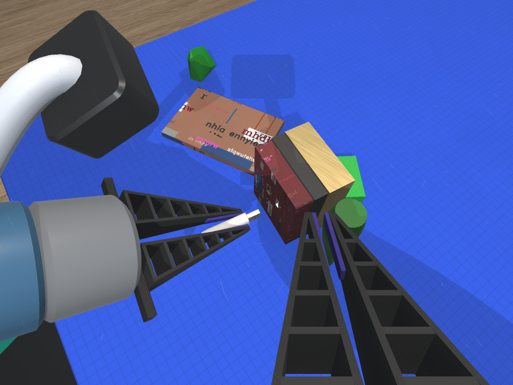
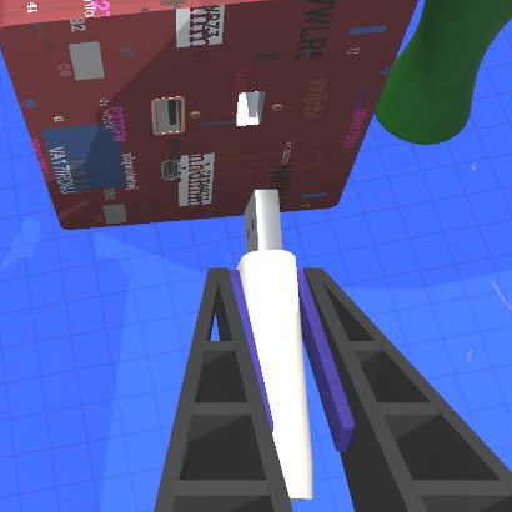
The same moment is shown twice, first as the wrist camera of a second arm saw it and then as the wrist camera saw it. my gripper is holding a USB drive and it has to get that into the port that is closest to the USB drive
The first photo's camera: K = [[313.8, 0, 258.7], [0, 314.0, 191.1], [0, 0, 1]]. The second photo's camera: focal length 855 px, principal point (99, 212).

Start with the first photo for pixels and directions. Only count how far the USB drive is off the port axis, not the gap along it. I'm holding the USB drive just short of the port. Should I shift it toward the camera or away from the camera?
I should shift it toward the camera.

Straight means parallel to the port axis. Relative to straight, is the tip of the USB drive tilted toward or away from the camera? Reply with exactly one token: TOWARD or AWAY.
TOWARD

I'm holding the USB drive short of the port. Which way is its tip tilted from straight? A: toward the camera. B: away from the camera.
A

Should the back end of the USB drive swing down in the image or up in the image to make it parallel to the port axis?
down

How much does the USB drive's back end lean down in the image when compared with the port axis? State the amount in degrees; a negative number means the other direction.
-2

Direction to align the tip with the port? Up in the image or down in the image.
up

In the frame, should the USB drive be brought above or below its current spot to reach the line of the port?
Above
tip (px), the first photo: (259, 213)
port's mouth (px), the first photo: (277, 203)
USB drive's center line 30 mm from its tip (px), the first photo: (228, 226)
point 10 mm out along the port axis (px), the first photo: (267, 207)
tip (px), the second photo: (260, 200)
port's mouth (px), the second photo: (250, 109)
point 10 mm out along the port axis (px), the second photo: (256, 154)
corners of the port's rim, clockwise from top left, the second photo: (239, 93), (265, 91), (260, 123), (235, 126)
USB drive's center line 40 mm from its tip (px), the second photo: (275, 415)
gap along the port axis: 0.0184 m
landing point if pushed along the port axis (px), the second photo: (248, 117)
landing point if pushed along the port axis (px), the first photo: (276, 204)
